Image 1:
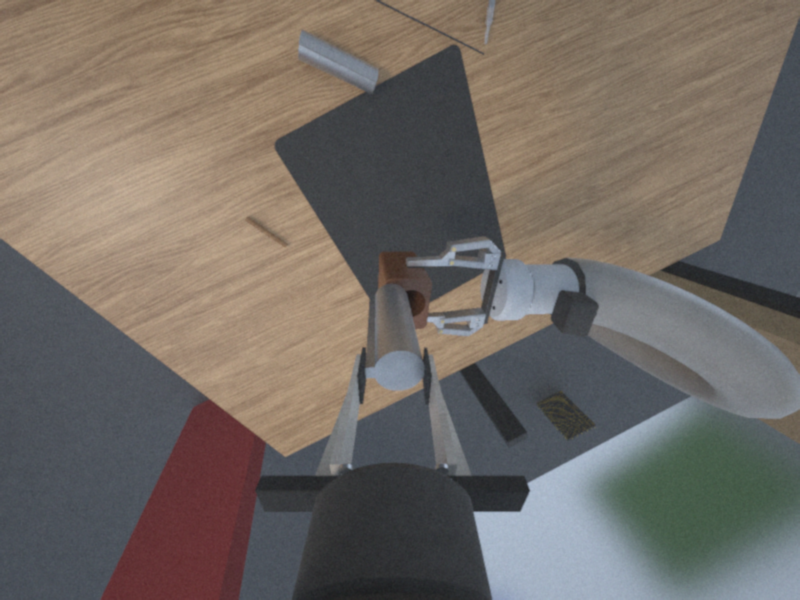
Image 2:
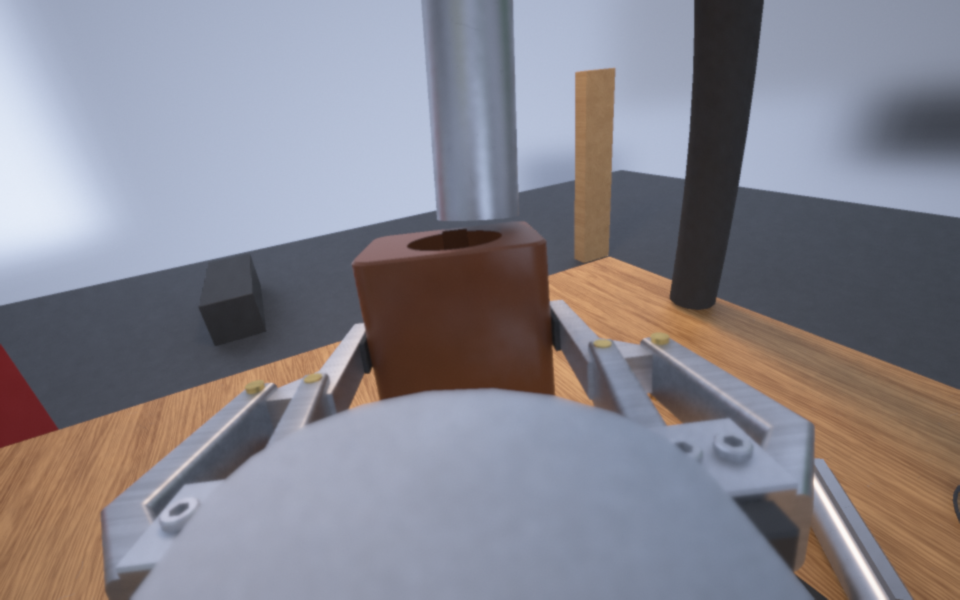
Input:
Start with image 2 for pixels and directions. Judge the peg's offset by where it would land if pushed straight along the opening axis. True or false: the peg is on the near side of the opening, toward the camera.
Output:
False
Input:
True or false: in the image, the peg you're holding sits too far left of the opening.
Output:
False
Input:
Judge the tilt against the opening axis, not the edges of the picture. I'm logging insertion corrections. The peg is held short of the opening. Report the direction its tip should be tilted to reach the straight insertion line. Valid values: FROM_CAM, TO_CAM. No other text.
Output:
FROM_CAM
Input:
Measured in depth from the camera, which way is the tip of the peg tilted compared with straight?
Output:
Toward the camera
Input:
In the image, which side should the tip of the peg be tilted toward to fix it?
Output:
Right
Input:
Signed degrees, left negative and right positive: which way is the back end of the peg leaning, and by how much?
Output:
+3°
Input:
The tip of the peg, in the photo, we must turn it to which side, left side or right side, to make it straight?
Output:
right
